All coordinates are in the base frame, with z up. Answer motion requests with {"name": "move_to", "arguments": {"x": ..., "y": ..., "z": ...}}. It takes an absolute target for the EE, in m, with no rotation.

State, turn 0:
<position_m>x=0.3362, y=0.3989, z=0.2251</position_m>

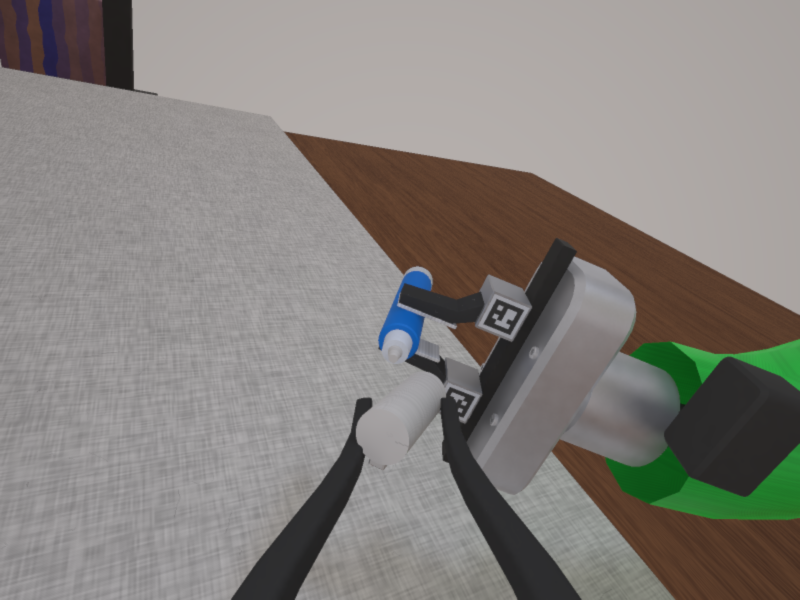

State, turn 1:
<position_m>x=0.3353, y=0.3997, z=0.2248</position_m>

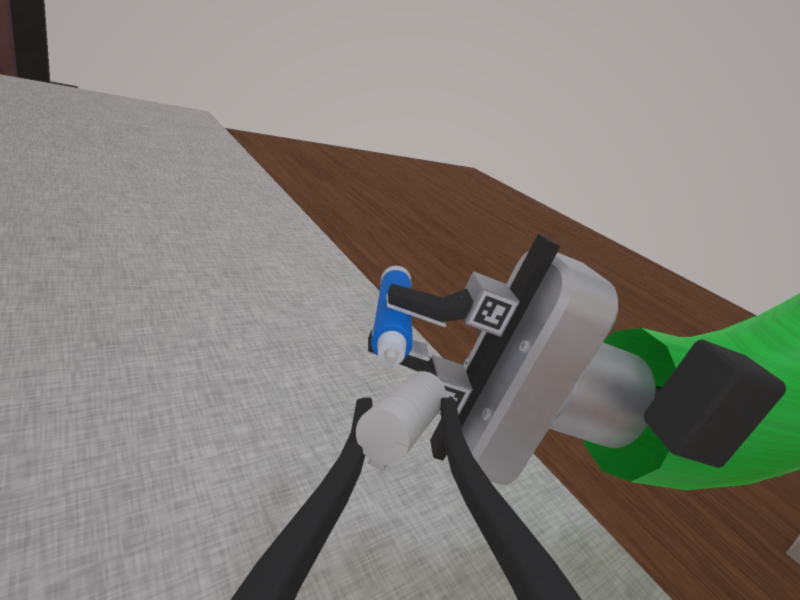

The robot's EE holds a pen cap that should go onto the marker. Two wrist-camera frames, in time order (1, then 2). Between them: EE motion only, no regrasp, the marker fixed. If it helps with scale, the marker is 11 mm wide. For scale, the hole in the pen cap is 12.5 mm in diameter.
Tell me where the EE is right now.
x=0.3353, y=0.3997, z=0.2248

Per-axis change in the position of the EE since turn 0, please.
x=-0.0009, y=0.0008, z=-0.0003

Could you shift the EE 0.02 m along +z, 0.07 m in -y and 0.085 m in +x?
{"name": "move_to", "arguments": {"x": 0.4203, "y": 0.3297, "z": 0.2448}}
